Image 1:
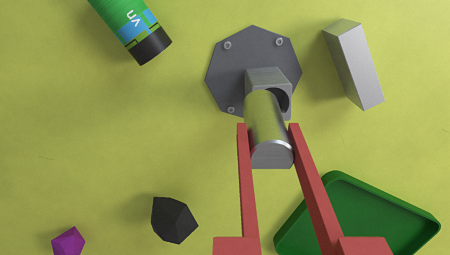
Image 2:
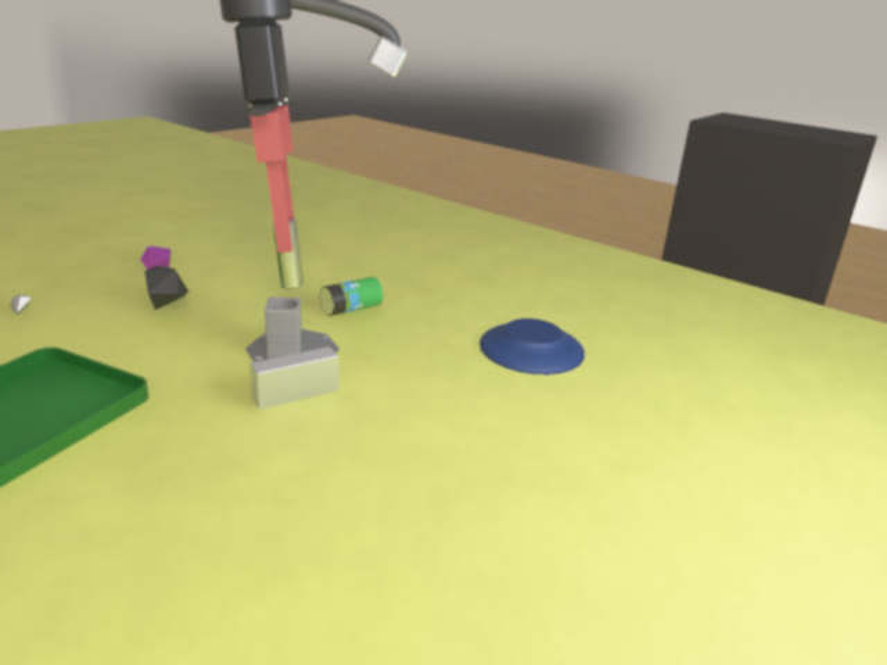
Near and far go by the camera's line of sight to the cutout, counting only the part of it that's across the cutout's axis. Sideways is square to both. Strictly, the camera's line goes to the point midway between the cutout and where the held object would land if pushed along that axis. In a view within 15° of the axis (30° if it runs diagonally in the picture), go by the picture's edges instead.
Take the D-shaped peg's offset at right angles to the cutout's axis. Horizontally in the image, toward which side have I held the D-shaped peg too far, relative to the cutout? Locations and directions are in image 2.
The right.
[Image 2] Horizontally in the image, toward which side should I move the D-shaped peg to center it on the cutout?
The left.
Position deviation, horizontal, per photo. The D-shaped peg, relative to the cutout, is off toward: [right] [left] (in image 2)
Right
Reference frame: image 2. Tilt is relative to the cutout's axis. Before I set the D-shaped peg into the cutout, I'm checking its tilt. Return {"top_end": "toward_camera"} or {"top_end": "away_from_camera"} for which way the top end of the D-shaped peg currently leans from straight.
{"top_end": "away_from_camera"}
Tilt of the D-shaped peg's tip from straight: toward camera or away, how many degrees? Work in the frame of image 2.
Toward, 3.9°
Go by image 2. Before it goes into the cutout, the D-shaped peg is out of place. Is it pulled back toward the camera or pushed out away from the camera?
Pushed out
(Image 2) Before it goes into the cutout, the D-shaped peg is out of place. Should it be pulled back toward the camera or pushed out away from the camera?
Pulled back
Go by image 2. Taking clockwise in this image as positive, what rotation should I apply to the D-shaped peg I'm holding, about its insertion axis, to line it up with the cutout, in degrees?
-3.4°
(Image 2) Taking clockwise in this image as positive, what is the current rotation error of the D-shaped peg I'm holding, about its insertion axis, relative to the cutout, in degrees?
+3.4°
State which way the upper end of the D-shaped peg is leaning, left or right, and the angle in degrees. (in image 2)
Left, 5.5 degrees
